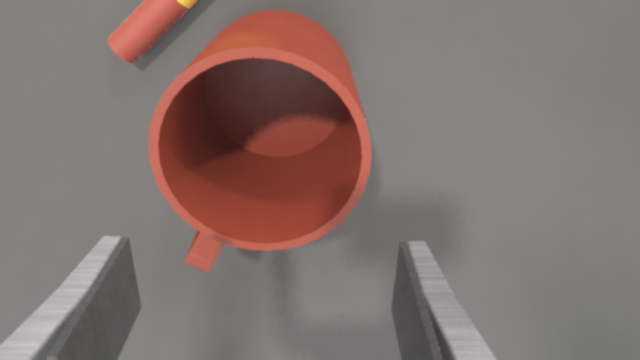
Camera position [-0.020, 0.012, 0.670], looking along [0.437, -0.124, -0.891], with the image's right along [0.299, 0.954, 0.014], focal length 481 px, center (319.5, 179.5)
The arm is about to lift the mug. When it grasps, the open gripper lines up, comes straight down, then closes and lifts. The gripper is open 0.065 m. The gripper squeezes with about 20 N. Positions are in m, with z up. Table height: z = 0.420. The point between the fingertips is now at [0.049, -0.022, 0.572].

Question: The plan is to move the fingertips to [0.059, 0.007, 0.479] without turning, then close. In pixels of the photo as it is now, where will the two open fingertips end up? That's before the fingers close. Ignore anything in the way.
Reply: [282, 136] and [434, 139]

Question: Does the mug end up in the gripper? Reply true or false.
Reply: true

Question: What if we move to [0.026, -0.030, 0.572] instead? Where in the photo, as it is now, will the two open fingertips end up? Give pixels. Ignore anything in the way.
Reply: [63, 206] and [343, 210]

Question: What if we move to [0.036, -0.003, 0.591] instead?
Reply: [165, 257] and [488, 261]

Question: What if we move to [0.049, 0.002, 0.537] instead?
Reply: [246, 181] and [455, 185]

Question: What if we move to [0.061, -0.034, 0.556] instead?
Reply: [137, 279] and [357, 282]

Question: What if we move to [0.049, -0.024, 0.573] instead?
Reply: [129, 276] and [390, 280]

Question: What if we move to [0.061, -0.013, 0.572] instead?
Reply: [190, 299] and [439, 302]

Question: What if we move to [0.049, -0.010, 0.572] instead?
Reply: [180, 260] and [441, 264]
